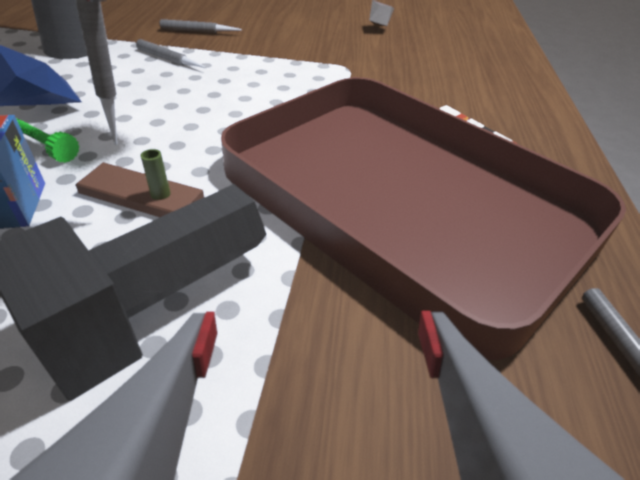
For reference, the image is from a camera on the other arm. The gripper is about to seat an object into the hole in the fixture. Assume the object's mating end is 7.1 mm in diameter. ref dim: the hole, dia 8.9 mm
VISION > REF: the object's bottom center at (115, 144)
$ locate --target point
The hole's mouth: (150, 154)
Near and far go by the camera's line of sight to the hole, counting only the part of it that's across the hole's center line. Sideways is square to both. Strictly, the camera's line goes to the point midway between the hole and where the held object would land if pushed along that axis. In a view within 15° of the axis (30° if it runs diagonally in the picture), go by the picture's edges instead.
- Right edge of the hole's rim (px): (158, 152)
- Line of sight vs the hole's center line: 58 degrees
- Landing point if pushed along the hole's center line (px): (121, 161)
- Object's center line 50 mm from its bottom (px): (96, 44)
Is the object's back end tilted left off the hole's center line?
No
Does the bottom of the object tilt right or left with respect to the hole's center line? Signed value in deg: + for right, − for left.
-5
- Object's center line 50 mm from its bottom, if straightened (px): (86, 48)
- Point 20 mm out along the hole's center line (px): (142, 121)
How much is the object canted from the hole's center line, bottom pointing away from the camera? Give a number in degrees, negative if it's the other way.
-5
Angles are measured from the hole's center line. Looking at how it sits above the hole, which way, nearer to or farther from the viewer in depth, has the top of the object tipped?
Away from the viewer
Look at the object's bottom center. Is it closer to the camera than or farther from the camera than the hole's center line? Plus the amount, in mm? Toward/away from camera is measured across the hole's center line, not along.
Closer, 1.4 mm
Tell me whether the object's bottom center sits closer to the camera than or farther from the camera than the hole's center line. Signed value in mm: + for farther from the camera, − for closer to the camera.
-1.4
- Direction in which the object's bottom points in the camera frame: [-0.09, 0.79, 0.60]
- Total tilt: 7 degrees
